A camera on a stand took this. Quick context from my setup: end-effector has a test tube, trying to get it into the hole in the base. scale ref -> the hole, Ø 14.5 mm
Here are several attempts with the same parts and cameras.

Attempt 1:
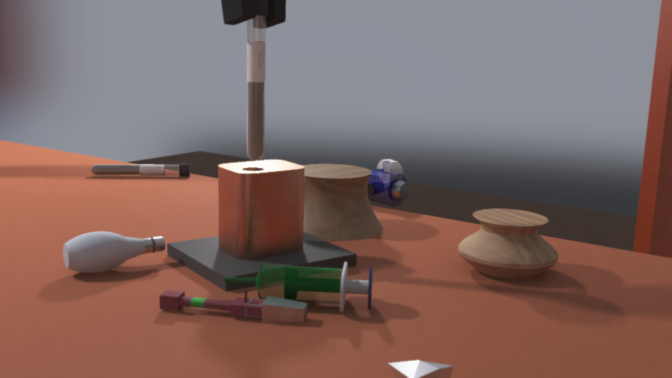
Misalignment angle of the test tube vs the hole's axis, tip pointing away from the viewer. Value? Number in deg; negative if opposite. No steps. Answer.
0
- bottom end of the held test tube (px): [255, 159]

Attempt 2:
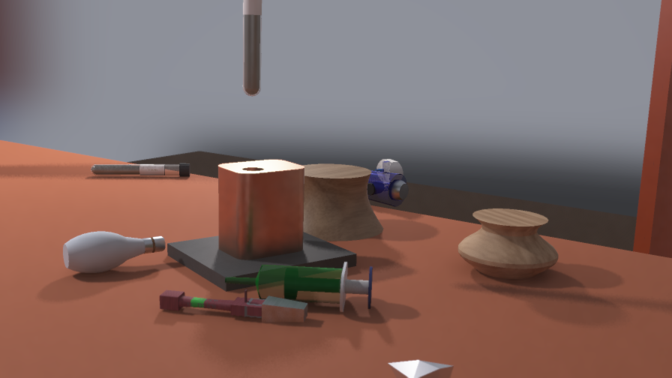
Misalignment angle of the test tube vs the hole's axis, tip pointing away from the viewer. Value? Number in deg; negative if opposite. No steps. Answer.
0
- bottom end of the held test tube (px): [251, 96]

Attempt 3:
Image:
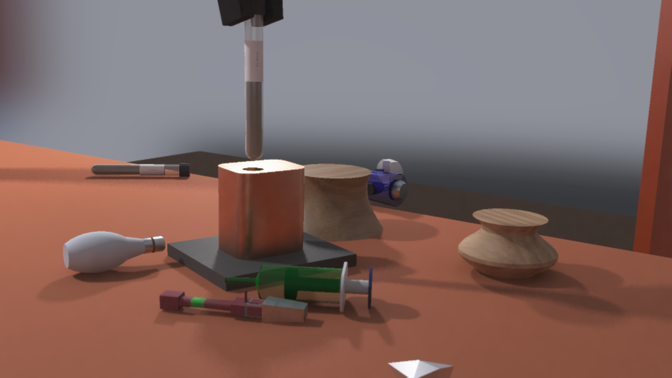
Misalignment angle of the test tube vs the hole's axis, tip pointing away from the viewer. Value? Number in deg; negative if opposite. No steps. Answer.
-1
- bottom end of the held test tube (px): [254, 159]

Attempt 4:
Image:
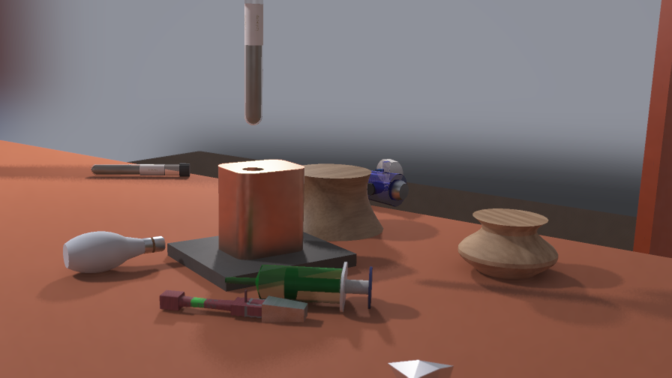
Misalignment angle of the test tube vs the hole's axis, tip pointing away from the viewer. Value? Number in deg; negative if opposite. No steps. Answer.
0
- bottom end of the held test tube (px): [253, 125]

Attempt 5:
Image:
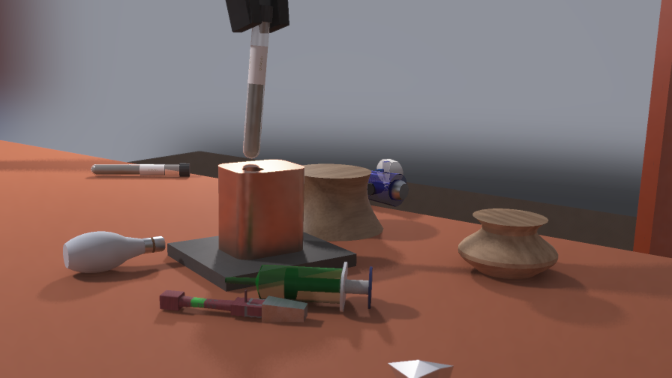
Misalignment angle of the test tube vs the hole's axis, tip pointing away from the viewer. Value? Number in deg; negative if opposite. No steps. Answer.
-2
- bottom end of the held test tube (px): [250, 158]

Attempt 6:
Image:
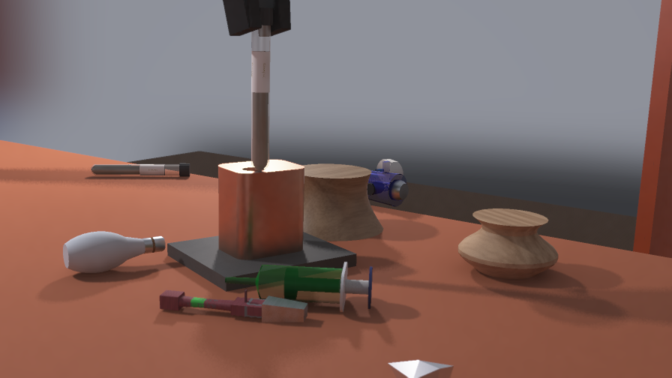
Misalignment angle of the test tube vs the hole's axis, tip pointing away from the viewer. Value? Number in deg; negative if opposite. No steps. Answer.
0
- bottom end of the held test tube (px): [260, 170]

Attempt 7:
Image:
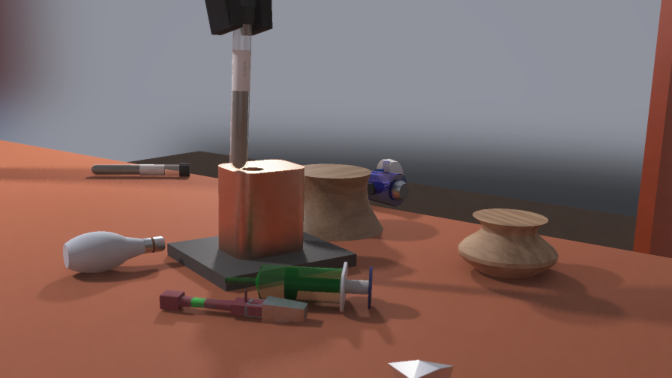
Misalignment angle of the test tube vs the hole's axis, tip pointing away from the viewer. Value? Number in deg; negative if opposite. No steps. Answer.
-2
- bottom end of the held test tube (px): [238, 169]
